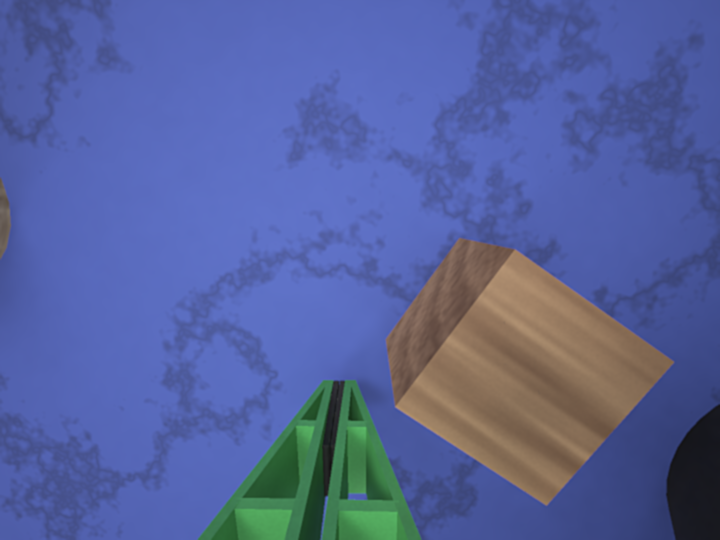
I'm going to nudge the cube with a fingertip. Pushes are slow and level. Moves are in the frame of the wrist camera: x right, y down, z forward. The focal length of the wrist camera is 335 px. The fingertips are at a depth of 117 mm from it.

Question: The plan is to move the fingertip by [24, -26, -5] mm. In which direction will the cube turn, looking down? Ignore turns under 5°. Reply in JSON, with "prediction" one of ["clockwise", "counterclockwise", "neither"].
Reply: {"prediction": "clockwise"}

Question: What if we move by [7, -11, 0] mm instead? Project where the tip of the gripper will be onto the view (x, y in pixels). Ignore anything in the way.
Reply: [360, 370]

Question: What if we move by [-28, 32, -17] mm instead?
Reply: [243, 532]
